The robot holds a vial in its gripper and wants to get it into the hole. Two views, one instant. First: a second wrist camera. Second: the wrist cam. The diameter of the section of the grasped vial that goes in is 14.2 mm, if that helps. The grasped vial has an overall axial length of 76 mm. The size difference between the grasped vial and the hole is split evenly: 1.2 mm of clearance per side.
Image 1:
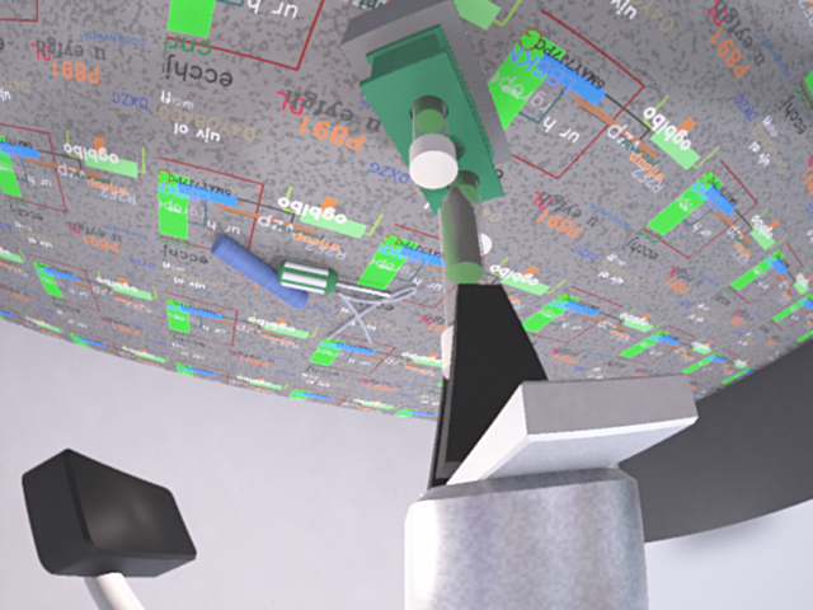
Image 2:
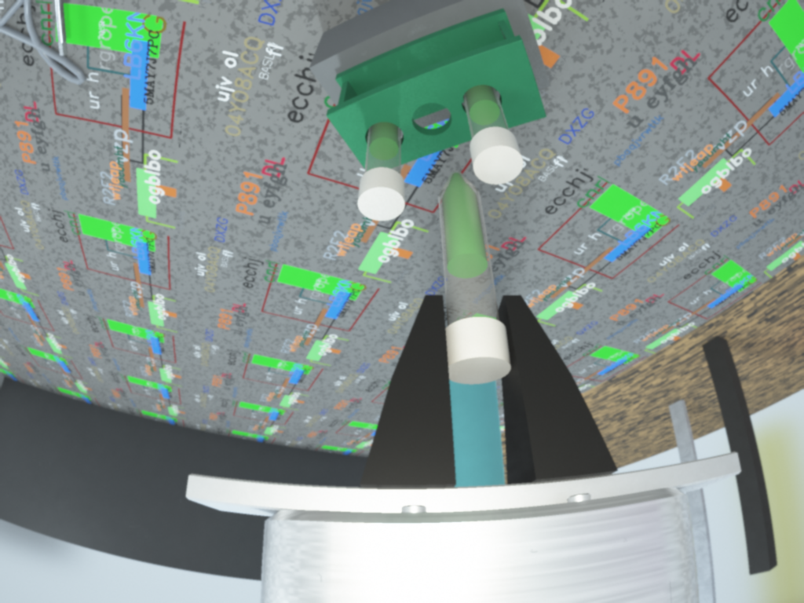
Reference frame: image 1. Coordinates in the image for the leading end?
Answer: [455, 188]
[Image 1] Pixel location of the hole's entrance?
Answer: [447, 149]
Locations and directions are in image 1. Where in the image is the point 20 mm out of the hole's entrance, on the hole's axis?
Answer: [450, 176]
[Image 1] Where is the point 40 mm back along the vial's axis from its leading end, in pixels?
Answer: [464, 269]
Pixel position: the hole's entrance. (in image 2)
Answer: [431, 119]
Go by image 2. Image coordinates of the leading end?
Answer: [456, 174]
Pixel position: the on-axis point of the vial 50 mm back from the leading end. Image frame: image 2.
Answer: [469, 289]
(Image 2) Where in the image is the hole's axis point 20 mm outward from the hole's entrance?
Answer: [434, 147]
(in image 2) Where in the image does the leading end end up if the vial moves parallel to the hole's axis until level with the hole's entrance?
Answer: [448, 119]
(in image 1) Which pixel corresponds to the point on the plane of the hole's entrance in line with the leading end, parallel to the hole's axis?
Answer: [448, 137]
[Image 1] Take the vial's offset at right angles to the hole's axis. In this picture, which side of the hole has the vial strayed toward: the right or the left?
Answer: It has strayed toward the right.
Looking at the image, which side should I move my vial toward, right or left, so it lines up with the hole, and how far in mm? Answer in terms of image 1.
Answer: Left, 1.2 mm
